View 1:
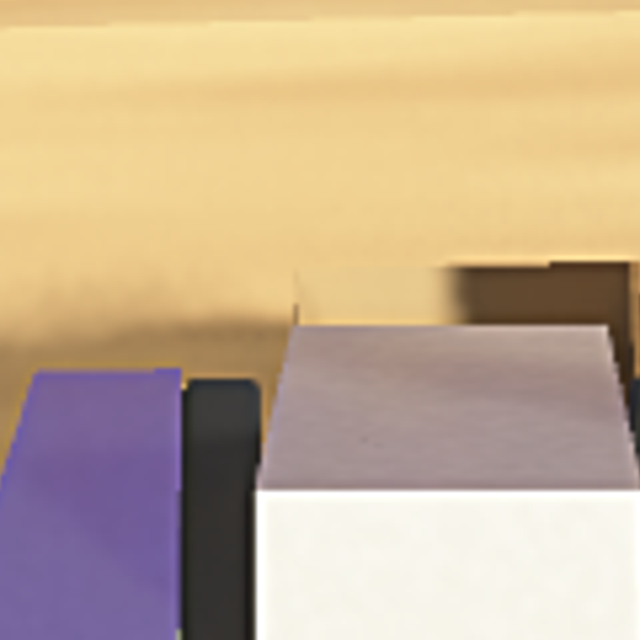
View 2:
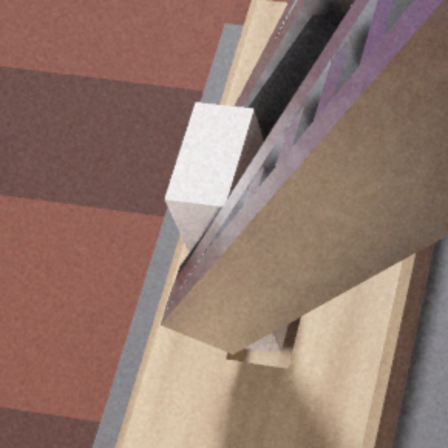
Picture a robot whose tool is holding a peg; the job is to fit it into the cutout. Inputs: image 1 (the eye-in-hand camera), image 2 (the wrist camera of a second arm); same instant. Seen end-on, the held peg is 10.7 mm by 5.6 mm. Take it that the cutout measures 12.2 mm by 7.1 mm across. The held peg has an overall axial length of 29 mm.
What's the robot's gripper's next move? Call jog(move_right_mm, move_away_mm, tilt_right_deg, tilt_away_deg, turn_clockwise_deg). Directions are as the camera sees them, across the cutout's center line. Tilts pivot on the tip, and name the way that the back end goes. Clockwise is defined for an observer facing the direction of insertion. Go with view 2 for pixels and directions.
jog(-0.1, 1.0, 3, 0, -1)
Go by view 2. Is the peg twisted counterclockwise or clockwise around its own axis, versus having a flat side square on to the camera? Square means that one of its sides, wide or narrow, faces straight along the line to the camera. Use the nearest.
clockwise
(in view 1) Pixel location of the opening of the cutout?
(472, 371)
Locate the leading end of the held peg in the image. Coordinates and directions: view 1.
(450, 413)
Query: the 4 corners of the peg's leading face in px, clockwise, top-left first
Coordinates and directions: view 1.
(292, 326), (606, 325), (611, 500), (294, 501)
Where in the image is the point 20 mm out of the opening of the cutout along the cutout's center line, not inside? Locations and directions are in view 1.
(496, 517)
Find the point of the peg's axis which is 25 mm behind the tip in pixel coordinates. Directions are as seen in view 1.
(451, 570)
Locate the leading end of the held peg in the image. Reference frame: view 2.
(267, 306)
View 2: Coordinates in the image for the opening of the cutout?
(269, 316)
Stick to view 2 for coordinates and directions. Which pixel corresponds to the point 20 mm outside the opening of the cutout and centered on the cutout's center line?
(243, 215)
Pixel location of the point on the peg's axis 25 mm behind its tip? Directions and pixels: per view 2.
(218, 175)
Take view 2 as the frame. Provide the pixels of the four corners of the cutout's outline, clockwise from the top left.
(251, 265), (311, 274), (288, 368), (225, 359)
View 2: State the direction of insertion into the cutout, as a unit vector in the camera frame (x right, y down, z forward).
[0.04, 0.45, 0.89]
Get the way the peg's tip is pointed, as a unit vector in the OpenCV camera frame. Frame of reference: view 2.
[0.10, 0.43, 0.90]
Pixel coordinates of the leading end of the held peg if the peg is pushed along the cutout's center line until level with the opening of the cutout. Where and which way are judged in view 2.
(271, 323)
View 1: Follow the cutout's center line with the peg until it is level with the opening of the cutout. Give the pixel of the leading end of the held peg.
(447, 387)
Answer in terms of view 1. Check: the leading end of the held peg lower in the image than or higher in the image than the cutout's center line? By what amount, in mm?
lower, 1 mm
